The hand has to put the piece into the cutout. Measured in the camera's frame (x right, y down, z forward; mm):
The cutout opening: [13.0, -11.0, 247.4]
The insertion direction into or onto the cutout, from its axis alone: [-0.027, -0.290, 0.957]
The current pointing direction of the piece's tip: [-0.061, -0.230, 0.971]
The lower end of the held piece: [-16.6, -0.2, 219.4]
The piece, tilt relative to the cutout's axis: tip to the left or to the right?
Left

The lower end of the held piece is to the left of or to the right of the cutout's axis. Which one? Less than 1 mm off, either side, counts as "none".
Left

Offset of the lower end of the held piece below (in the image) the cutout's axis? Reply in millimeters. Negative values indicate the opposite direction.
2.2

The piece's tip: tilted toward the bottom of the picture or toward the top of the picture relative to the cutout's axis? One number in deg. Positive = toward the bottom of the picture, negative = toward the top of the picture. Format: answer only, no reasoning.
4
